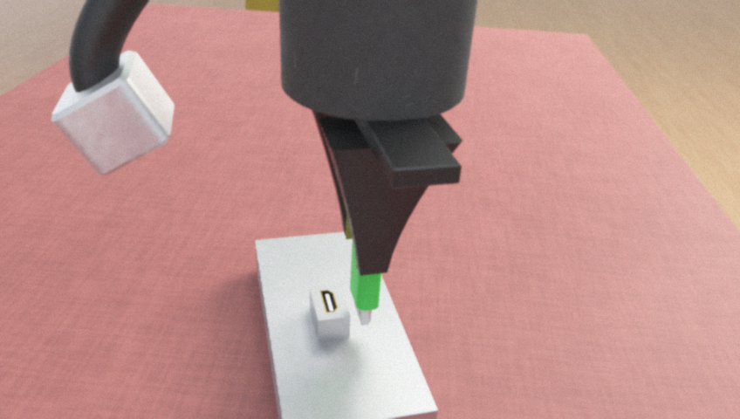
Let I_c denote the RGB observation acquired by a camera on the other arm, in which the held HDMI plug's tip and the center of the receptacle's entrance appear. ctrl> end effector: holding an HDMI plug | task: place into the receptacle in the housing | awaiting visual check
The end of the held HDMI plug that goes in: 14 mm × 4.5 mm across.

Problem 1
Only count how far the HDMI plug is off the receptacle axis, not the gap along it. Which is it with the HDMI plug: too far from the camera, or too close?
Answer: Too close to the camera, 8.7 mm.
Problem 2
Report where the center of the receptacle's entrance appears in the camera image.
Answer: [329, 300]
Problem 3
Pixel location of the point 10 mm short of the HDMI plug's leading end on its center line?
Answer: [364, 295]
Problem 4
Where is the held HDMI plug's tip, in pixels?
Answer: [362, 314]
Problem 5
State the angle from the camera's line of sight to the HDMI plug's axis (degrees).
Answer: 51
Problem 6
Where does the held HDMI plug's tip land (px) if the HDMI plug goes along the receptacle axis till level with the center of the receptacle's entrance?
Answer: [362, 315]
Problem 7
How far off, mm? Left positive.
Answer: -14.4 mm
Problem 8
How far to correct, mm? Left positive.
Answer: 14.4 mm
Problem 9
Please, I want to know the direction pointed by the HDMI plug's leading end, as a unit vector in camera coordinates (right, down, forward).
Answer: [-0.06, 0.86, 0.50]
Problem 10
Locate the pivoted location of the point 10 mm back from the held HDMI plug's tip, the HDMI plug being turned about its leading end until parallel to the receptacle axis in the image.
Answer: [363, 296]
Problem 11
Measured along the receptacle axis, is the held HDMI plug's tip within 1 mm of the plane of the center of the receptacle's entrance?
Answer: yes
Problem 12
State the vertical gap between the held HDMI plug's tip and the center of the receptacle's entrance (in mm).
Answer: 0.3
